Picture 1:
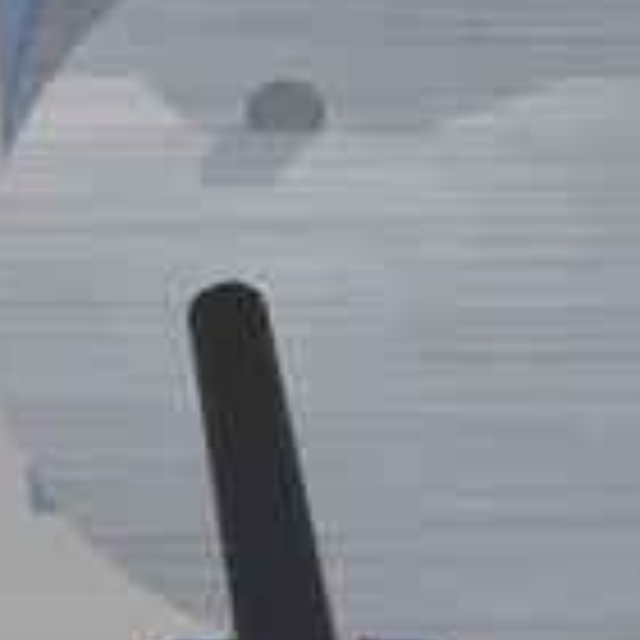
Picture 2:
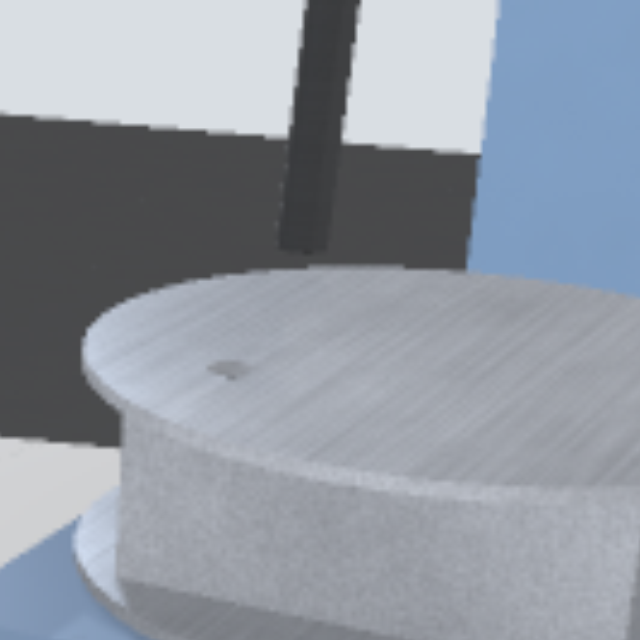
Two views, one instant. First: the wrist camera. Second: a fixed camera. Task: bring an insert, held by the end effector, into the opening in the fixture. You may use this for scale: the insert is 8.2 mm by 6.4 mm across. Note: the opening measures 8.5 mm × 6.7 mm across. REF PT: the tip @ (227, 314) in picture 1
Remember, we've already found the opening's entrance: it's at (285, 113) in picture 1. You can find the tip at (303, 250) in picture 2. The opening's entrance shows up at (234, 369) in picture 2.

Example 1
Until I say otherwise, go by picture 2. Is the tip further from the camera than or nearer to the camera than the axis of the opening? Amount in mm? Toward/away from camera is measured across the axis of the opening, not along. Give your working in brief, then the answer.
Picture 2: tip at (303, 250), opening at (234, 369)
Picture 1: tip at (227, 314), opening at (285, 113)
Let g be the gap along the axis, d the offset away from picture 2's camera, and s the offset to the right in picture 2
s ≈ 8.6 mm
In picture 2 it looks 16.7 mm out along the axis: 0.96 g + 0.27 d = 16.7
In picture 1 it looks -6.1 mm across the axis (right is positive): 0.94 d + 0.35 s = -6.1
Solving: g = 20.1 mm, d = -9.7 mm
Answer: 9.7 mm nearer

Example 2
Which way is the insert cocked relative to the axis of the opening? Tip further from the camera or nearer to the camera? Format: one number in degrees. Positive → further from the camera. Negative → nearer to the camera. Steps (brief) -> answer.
If it were straight, the insert would be seen about 77° from end-on
It's seen about 84° from end-on
Its rear end leans 84 - 77 = 7° further from the camera, so its tip points nearer to the camera
Answer: -7

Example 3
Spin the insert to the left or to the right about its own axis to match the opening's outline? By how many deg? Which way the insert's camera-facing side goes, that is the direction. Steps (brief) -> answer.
Across its tip, its midline runs from (282, 247) to (324, 254)
Matched to the opening, that would run from (282, 247) to (324, 254)
So it's rolled about 0°
Answer: 0°

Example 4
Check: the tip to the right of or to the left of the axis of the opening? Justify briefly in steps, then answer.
Tip at (303, 250), opening at (234, 369)
Gap along the axis ≈ 20.1 mm
Pushed straight in, it lands at (291, 392)
Its miss has a component of 58.6 px to the right
Scale that way ≈ 6.77 px/mm
Offset = 58.6 / 6.77 = 8.7 mm
Answer: right

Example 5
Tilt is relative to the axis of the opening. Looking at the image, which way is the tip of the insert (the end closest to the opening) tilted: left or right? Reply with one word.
left

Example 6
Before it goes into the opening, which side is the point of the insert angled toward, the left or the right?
It's angled toward the left.
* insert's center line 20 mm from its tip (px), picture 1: (250, 444)
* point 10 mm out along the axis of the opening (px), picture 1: (286, 163)
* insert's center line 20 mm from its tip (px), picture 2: (323, 99)
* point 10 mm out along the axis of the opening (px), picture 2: (239, 301)
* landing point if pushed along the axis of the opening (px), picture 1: (231, 203)

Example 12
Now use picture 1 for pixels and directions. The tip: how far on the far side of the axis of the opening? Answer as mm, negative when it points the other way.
11.7

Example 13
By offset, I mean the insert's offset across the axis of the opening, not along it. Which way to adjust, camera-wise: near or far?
Near.
